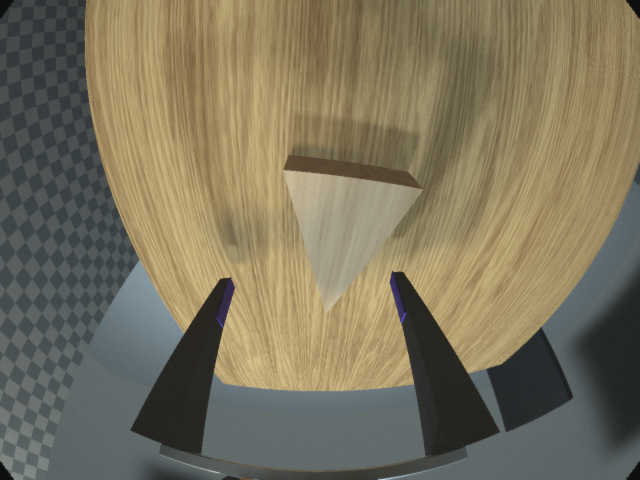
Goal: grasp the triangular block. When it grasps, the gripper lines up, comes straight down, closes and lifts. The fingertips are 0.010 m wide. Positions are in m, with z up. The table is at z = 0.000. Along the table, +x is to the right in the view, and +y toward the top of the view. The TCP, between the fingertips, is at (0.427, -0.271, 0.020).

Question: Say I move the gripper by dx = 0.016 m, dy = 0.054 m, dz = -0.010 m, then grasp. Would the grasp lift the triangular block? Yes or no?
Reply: Yes

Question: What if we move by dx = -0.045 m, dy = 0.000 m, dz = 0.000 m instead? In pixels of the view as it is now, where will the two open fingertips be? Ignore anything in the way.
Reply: (174, 278) and (316, 277)

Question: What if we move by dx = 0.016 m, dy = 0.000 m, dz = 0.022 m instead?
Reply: (251, 312) and (426, 303)

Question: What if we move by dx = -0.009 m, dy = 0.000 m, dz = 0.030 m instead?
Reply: (206, 320) and (386, 318)

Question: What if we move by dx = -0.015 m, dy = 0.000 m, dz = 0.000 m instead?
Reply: (212, 281) and (367, 277)

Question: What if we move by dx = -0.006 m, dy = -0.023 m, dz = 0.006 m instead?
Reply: (231, 311) and (376, 307)

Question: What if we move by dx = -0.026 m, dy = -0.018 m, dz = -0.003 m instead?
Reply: (206, 295) and (344, 293)
